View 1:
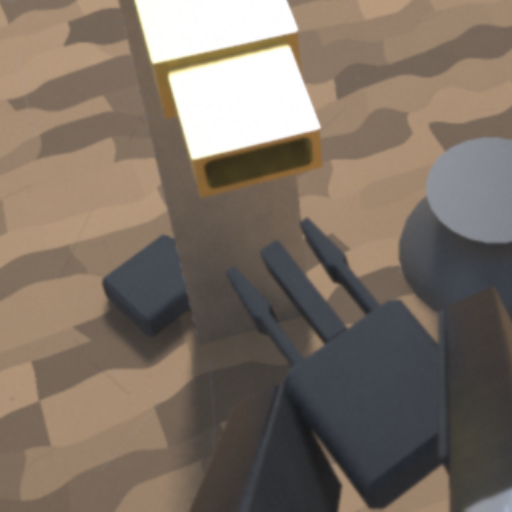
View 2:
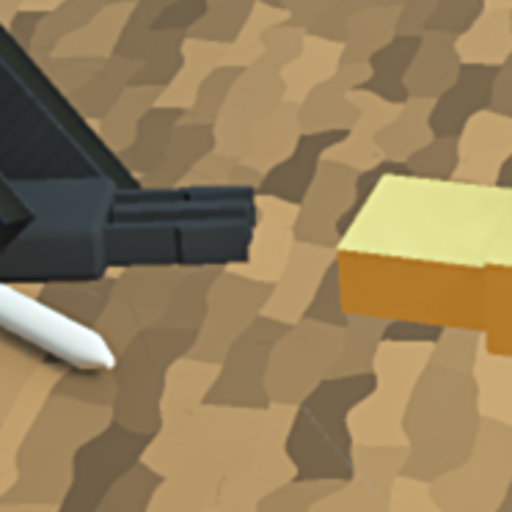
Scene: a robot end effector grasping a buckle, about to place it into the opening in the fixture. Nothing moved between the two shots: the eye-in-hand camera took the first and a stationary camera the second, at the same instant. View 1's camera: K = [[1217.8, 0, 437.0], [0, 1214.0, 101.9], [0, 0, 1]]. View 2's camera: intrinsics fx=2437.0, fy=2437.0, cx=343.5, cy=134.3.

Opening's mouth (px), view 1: (259, 163)
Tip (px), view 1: (271, 253)
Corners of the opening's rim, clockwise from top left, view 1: (202, 162), (311, 135), (313, 163), (208, 190)
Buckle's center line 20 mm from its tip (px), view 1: (344, 347)
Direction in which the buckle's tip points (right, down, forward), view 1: [-0.59, -0.60, 0.54]
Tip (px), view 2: (251, 223)
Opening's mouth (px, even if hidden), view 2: (363, 242)
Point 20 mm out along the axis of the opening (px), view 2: (225, 224)
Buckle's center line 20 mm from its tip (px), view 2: (108, 228)
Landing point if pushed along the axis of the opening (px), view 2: (369, 237)
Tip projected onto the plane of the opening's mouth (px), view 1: (244, 170)

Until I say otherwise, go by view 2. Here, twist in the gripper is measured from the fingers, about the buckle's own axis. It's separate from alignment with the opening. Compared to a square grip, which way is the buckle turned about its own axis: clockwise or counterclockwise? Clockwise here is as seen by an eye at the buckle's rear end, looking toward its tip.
Clockwise

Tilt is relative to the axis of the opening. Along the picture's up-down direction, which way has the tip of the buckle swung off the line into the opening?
Upward

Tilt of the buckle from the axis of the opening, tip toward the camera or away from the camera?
Away

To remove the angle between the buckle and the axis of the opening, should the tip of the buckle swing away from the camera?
No

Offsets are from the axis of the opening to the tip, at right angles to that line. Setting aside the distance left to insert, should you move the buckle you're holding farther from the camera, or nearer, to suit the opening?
Nearer

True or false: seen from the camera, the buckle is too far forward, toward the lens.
False

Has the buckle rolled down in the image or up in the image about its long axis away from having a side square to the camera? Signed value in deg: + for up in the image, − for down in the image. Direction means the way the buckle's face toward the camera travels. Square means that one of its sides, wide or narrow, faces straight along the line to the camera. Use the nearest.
-21

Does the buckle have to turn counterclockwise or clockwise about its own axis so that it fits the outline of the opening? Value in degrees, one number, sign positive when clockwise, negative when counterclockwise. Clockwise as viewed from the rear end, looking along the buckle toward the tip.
+9

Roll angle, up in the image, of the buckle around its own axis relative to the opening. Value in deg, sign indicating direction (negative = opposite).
+9
